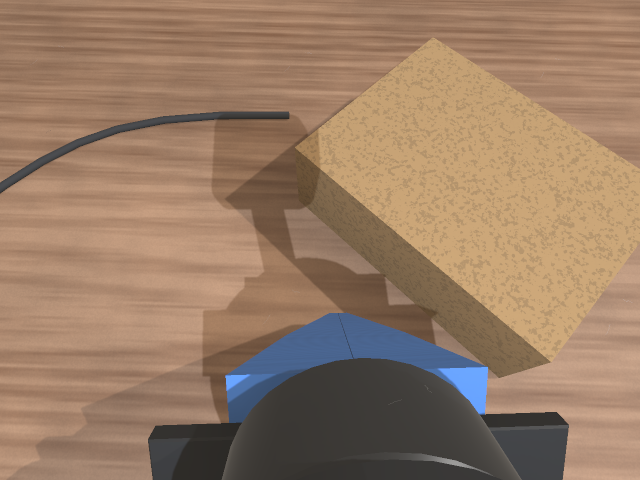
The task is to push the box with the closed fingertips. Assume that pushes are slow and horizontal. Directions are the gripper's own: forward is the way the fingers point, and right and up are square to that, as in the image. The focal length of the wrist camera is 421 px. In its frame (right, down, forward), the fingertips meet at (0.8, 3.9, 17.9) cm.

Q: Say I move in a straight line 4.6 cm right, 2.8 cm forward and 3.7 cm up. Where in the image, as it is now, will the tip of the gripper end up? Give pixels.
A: (431, 231)

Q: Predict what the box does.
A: It slides along with almost no turn.

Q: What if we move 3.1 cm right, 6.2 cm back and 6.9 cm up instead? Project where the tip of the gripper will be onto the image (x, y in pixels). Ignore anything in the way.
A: (475, 172)
